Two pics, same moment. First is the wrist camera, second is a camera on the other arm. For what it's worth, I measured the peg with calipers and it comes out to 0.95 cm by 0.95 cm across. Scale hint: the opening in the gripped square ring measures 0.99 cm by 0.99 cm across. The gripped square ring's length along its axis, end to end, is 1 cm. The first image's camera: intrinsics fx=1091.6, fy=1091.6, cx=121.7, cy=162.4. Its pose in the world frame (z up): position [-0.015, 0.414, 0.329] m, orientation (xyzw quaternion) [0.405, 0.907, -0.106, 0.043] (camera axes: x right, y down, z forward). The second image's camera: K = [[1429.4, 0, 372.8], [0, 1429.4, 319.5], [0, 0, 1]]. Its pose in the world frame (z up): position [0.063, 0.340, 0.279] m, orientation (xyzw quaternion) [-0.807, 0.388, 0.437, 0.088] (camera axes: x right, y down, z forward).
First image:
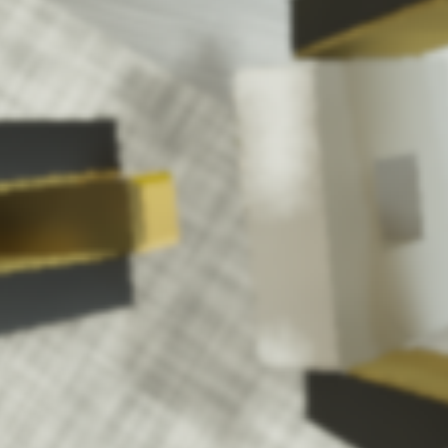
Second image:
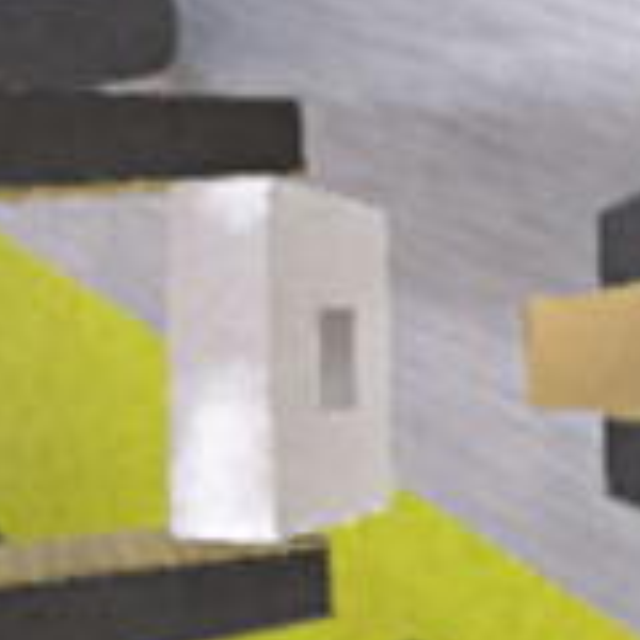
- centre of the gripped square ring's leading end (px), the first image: [323, 202]
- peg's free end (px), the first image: [160, 210]
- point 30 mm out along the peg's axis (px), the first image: [388, 200]
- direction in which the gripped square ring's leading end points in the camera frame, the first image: [-0.74, 0.05, 0.67]
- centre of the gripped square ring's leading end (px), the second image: [337, 358]
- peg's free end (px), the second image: [538, 355]
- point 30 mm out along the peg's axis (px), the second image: [242, 363]
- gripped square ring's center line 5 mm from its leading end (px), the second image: [289, 359]
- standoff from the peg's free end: 21.0 mm
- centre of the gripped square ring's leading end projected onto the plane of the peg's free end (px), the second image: [547, 352]
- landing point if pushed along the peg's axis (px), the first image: [171, 210]
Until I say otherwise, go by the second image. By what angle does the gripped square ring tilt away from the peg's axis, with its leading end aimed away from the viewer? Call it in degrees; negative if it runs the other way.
6
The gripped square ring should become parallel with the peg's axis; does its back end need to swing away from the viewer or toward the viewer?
away
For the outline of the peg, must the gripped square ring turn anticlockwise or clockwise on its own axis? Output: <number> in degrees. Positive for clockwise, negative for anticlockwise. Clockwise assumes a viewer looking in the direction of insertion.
0
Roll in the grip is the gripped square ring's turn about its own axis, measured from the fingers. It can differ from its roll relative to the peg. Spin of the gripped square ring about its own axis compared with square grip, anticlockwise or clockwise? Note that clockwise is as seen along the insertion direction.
anticlockwise
